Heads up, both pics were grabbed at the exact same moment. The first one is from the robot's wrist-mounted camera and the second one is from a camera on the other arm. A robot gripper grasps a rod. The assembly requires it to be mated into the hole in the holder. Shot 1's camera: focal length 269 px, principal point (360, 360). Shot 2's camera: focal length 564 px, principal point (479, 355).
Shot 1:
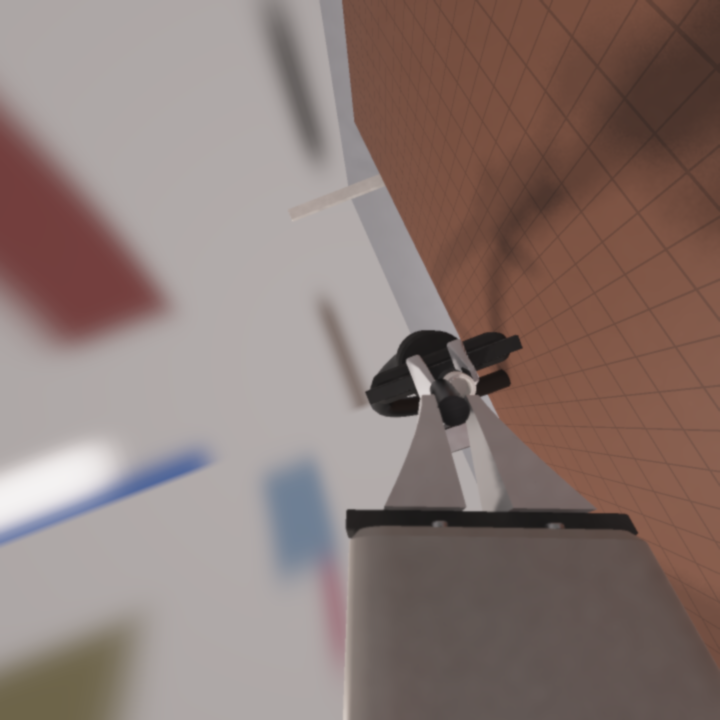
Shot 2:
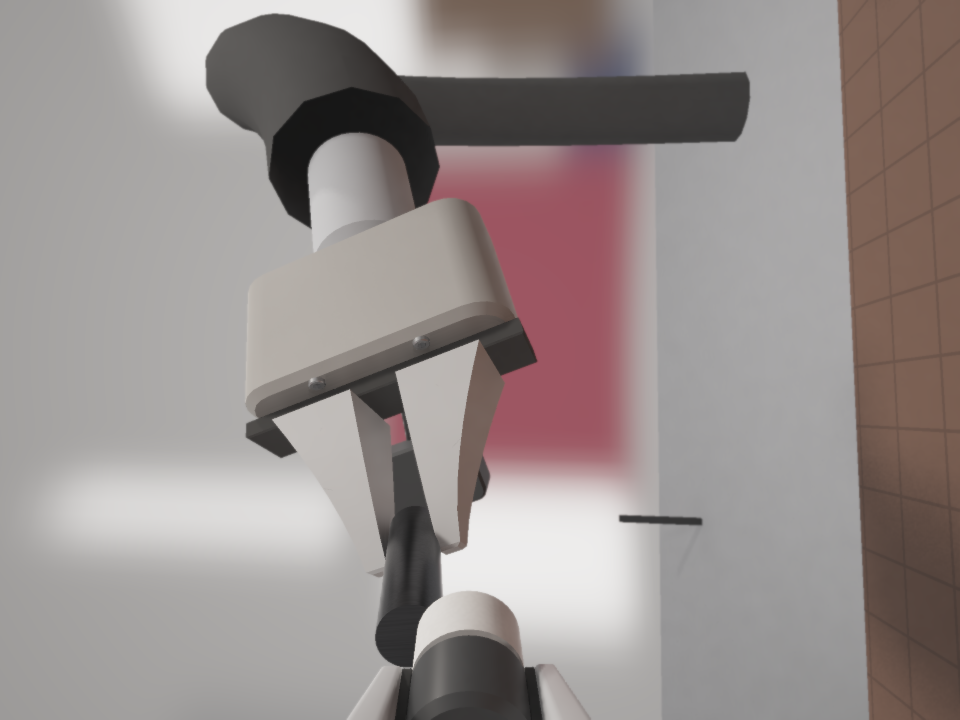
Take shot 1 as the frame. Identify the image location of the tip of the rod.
(441, 389)

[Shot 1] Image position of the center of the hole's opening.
(460, 389)

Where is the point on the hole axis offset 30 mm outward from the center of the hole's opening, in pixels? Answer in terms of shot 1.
(476, 402)

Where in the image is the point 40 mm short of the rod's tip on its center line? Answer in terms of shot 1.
(451, 408)

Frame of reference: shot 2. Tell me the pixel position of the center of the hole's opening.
(468, 636)

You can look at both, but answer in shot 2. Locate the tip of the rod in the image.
(410, 636)

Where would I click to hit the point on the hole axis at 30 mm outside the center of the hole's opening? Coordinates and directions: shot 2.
(468, 546)

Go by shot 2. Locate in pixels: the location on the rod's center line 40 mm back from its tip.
(414, 537)

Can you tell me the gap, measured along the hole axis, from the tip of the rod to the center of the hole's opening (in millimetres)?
6.7 mm

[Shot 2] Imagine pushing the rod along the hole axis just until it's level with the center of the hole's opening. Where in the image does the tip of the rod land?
(406, 662)

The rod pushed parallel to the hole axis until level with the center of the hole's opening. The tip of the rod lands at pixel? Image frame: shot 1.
(439, 387)

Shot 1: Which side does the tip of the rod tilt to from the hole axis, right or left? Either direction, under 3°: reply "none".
Right

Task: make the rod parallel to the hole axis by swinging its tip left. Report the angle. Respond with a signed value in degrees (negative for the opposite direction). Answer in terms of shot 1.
+5

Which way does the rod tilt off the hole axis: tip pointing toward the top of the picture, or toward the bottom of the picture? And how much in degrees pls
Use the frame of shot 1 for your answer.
Down, 1°

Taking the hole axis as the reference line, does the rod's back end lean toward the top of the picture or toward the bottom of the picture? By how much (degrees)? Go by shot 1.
Up, 1°

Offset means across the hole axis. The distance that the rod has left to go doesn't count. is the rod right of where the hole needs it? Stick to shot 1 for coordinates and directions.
no

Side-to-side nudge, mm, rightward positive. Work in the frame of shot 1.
12.7 mm

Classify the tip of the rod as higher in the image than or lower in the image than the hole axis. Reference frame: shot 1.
Higher

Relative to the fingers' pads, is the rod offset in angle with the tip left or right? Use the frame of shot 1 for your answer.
Right
